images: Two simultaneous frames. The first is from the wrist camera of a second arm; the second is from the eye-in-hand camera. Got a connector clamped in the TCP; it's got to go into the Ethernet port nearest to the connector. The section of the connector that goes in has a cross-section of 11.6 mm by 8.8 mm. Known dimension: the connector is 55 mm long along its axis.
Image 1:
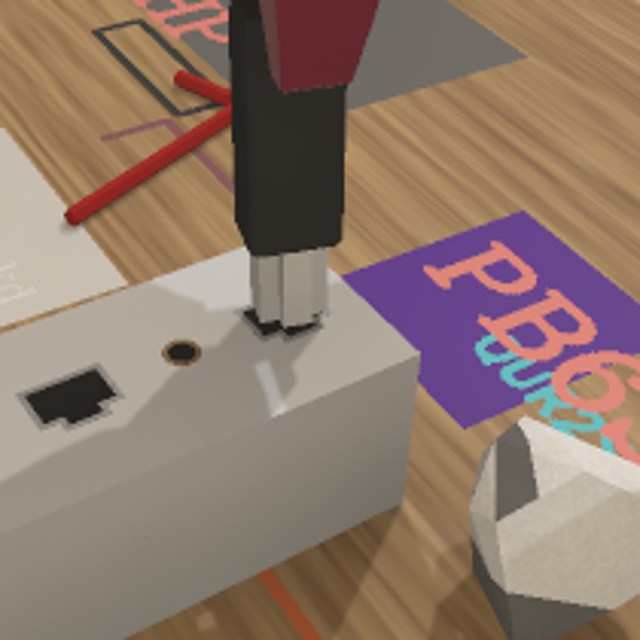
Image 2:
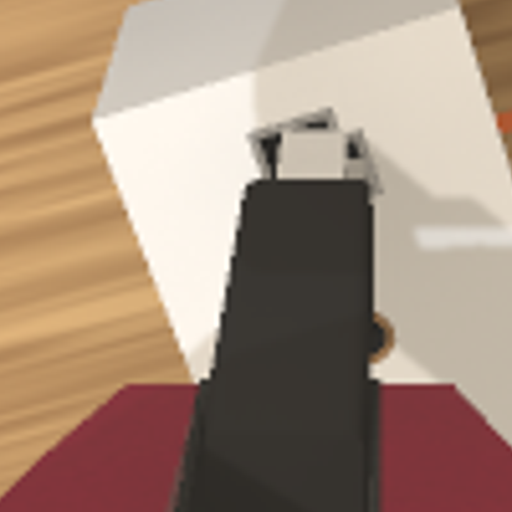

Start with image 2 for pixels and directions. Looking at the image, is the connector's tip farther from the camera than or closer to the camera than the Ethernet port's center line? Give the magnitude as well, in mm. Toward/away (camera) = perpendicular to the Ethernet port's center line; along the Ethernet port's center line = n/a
0.7 mm closer
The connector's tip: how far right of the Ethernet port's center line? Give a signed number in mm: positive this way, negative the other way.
0.5
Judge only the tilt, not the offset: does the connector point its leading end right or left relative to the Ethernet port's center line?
right
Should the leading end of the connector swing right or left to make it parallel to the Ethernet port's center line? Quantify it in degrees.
3 deg left
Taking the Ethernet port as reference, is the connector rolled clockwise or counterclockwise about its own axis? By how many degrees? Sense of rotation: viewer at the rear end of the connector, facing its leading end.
17 deg clockwise
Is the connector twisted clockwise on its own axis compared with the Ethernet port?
yes
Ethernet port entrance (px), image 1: [284, 312]
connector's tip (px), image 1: [289, 306]
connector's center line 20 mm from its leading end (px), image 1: [288, 206]
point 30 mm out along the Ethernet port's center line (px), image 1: [288, 163]
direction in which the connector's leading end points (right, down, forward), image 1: [-0.01, 0.79, 0.62]
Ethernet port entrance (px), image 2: [310, 180]
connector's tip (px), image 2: [314, 180]
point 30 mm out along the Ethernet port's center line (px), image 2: [313, 327]
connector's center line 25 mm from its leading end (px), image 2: [304, 303]
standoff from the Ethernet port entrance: 1.5 mm
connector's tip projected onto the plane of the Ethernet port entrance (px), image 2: [314, 174]
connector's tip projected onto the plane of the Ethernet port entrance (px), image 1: [288, 313]
